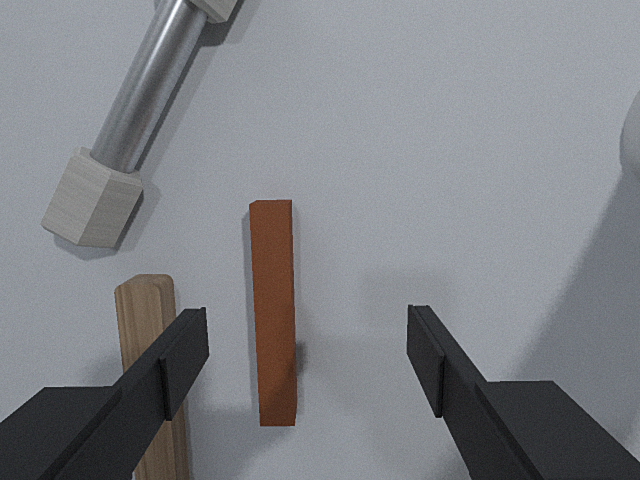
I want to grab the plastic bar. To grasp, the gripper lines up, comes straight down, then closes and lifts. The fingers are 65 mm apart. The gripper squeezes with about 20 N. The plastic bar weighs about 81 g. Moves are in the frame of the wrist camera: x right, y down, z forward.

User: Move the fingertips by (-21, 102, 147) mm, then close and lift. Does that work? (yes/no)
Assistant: no
